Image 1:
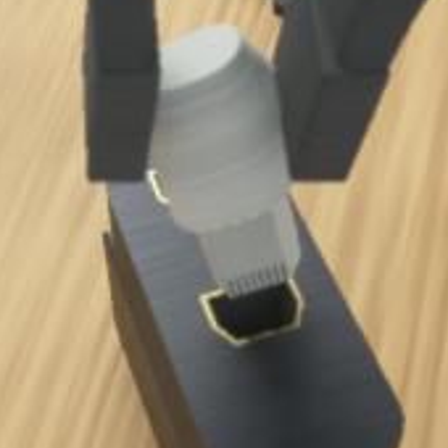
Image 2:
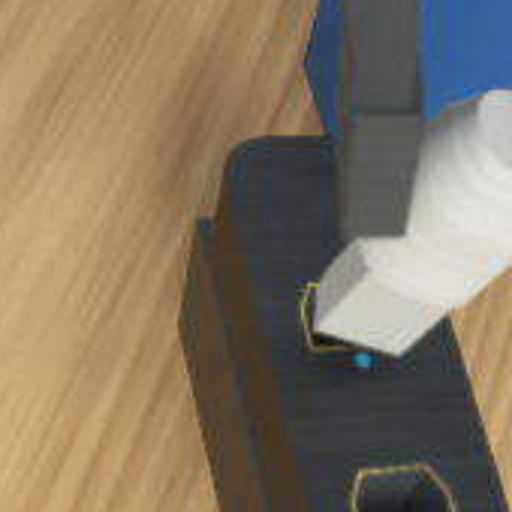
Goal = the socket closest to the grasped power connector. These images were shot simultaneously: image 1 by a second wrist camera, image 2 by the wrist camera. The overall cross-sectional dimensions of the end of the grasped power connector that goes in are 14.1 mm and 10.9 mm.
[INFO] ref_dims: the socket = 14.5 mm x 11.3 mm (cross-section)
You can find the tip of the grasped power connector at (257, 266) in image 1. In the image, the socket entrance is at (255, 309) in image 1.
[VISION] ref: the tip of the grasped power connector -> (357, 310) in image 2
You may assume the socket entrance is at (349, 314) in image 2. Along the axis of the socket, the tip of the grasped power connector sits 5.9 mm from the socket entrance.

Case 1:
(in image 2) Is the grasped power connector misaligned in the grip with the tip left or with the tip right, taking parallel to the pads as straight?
Left
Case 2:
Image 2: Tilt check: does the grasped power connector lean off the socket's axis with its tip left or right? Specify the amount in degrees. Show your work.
Tip at (357, 310)
30 mm back along its center line: (480, 184)
If it were straight, that would be at (422, 151)
The difference has a component of 66.7 px right
At about 8.17 px/mm, that's 66.7 / 8.17 = 8.2 mm
Its rear end leans asin(8.2 / 30) = 16° that way, so its tip points left
Answer: Left, 16°
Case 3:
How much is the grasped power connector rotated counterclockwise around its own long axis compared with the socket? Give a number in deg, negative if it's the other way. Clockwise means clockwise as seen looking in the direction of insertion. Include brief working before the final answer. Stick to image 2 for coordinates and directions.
Across its tip, its midline runs from (315, 297) to (397, 323)
Matched to the socket, that would run from (315, 306) to (396, 314)
So it's rolled about 13° clockwise
Answer: -13
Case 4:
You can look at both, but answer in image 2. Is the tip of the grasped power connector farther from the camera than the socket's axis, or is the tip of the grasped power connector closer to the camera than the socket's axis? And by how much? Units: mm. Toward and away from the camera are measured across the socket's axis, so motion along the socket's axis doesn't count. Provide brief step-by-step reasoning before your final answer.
Image 2: tip at (357, 310), socket at (349, 314)
Image 1: tip at (257, 266), socket at (255, 309)
Let g be the gap along the axis, d the offset away from image 2's camera, and s the offset to the right in image 2
s ≈ 0.8 mm
In image 2 it looks 0.9 mm out along the axis: 0.65 g + 0.76 d = 0.9
In image 1 it looks 6.9 mm out along the axis: 0.66 g - 0.74 d + 0.14 s = 6.9
Solving: g = 5.9 mm, d = -3.9 mm
Answer: Closer, 3.9 mm
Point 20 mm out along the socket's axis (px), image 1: (260, 219)
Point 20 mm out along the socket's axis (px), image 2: (387, 220)
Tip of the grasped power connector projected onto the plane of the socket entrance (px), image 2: (346, 335)
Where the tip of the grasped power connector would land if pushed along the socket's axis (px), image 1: (256, 291)
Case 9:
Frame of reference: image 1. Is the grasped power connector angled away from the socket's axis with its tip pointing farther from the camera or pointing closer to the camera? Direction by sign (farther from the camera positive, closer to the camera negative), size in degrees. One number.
-3
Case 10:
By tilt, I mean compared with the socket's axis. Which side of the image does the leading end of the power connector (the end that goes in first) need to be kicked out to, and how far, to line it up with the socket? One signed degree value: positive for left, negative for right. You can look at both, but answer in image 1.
16°
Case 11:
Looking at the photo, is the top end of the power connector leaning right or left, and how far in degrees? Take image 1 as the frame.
Left, 16°
